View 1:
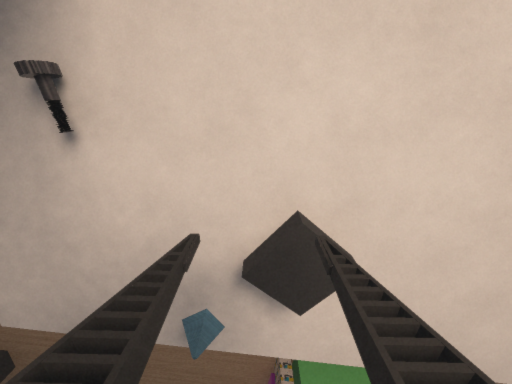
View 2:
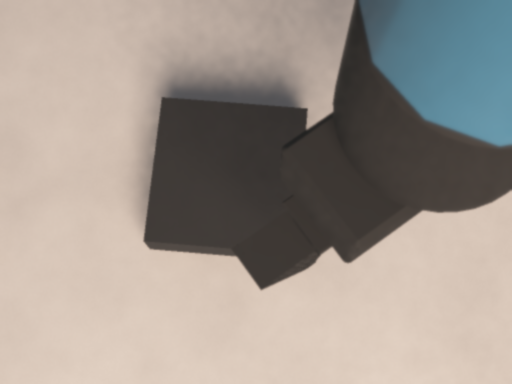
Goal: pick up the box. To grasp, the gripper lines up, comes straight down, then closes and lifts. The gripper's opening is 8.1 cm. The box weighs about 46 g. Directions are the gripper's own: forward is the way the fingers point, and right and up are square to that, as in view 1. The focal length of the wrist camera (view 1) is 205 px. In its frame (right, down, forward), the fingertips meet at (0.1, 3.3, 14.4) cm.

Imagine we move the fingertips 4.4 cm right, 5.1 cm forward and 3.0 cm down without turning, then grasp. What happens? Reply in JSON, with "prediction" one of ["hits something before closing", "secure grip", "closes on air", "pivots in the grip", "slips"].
{"prediction": "slips"}
